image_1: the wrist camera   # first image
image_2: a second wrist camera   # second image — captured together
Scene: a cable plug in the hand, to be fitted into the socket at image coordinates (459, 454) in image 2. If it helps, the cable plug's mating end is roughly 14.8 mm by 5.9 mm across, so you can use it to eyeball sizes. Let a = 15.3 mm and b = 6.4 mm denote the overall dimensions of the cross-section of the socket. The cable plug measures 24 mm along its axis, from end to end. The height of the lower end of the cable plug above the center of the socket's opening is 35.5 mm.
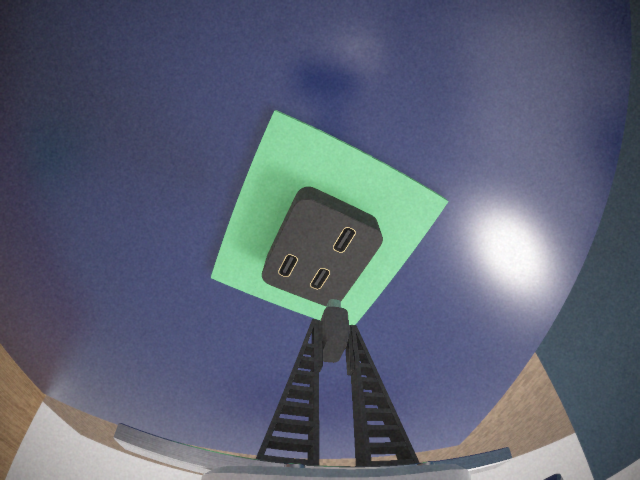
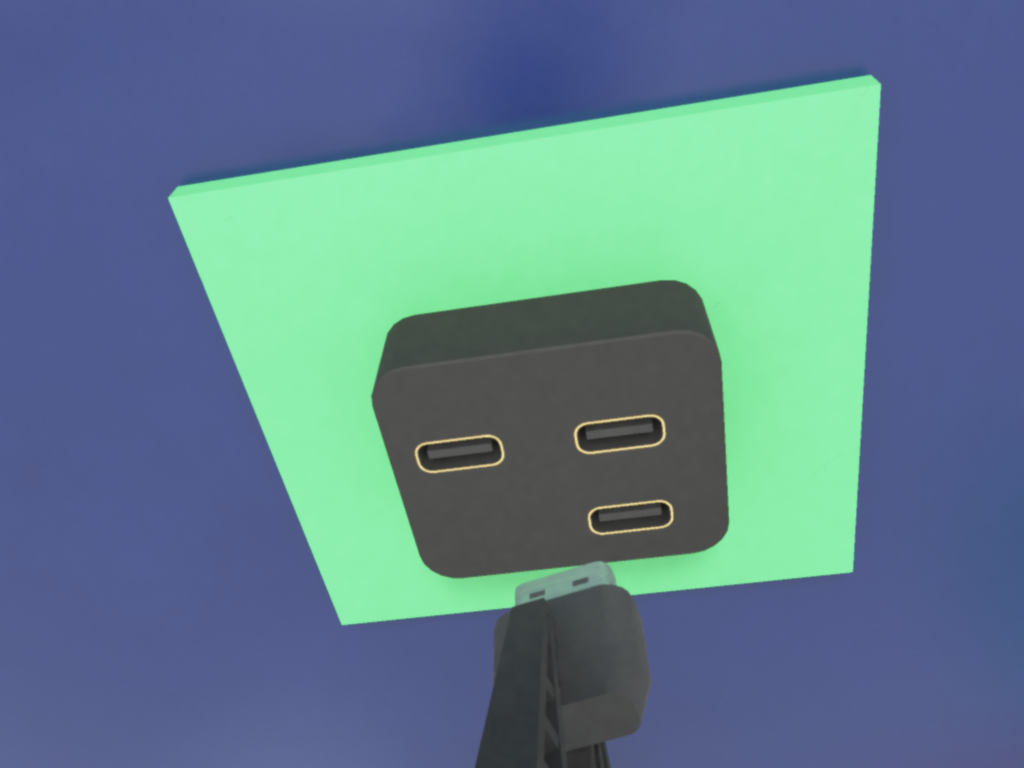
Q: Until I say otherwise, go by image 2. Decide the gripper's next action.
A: Twist the cable plug 13° clockwise, as seen from its back end. Shift the cable plug 1.78 cm to the left and 0.48 cm away from the viewer. Then push it straight in.

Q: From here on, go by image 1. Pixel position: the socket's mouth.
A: (344, 240)

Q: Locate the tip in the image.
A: (331, 310)

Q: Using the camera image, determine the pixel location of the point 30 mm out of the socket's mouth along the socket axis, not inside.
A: (347, 274)

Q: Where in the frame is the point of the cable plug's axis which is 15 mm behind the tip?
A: (332, 335)

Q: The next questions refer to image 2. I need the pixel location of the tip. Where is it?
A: (565, 585)

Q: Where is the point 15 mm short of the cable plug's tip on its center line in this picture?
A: (570, 667)

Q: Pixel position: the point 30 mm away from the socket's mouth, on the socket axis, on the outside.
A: (447, 576)

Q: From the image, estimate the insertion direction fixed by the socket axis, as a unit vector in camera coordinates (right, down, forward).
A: [0.02, -0.56, 0.83]

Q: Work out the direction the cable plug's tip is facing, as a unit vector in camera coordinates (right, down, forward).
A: [0.00, -0.53, 0.85]

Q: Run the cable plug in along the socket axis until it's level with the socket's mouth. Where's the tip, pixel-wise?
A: (558, 436)

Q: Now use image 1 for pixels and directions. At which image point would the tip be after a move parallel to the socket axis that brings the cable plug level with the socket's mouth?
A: (330, 266)

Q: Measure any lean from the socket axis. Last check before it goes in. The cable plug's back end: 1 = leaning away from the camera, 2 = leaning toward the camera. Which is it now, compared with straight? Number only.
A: 1

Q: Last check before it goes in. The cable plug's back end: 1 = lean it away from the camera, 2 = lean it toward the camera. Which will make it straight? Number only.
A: 2
